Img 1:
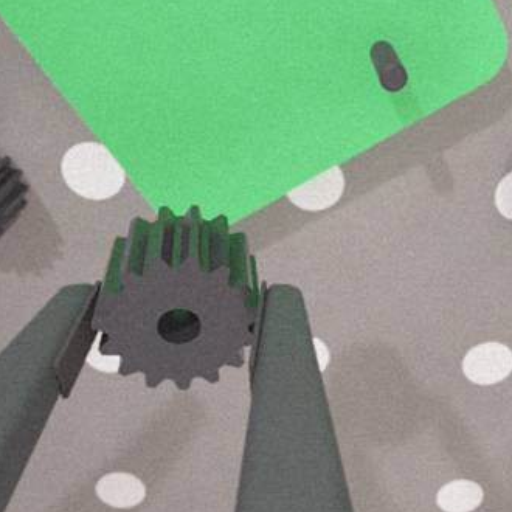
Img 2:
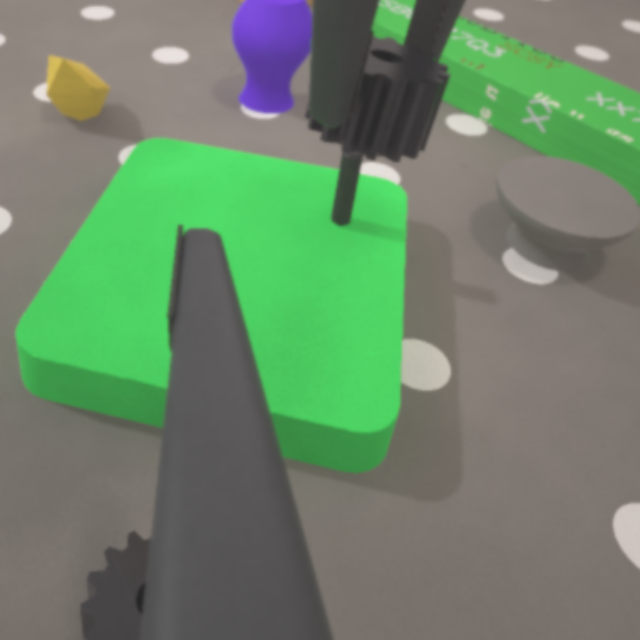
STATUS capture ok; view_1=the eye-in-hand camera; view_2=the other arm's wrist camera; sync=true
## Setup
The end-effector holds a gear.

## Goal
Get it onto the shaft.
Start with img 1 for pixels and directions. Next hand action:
Tilt the gear's tail end 8° left, pivoting on its leading end. Move the gear 33.3 mm right and 23.2 mm closer to the camera. Then slide it straight on.
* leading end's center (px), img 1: (183, 268)
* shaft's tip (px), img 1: (393, 78)
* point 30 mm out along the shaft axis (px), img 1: (419, 133)
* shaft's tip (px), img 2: (353, 150)
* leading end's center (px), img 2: (364, 130)
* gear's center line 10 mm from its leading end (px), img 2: (379, 79)
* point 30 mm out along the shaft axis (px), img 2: (374, 40)
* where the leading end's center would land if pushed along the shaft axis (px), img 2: (340, 257)
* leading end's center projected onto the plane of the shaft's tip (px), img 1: (210, 188)
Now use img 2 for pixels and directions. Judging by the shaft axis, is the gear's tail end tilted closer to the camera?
no
